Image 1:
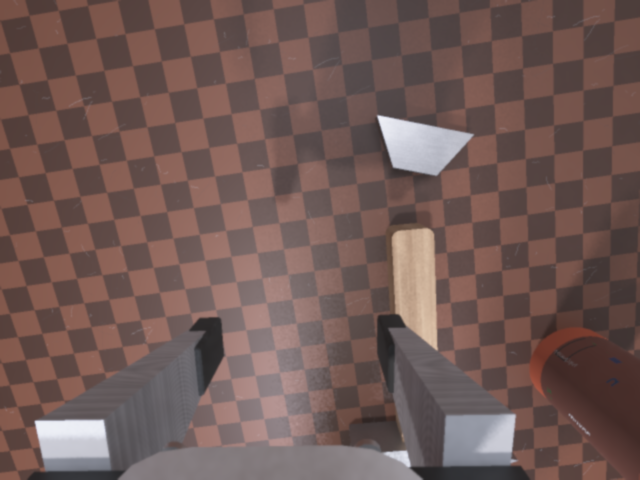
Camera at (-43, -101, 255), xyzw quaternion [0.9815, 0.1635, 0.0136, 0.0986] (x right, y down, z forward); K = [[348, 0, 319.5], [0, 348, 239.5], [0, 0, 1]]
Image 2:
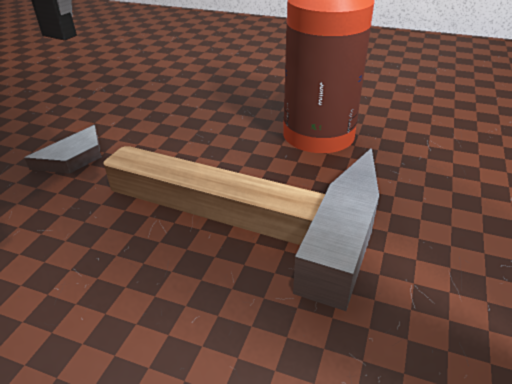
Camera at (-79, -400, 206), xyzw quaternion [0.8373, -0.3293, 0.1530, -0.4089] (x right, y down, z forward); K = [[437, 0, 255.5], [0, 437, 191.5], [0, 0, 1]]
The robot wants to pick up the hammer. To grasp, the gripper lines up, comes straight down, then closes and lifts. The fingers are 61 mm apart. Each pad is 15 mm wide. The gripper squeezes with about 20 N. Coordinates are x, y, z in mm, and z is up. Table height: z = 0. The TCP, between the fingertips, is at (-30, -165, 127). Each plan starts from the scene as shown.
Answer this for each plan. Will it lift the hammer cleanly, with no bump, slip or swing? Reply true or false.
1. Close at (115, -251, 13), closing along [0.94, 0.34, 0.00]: false
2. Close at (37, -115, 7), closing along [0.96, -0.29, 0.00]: false
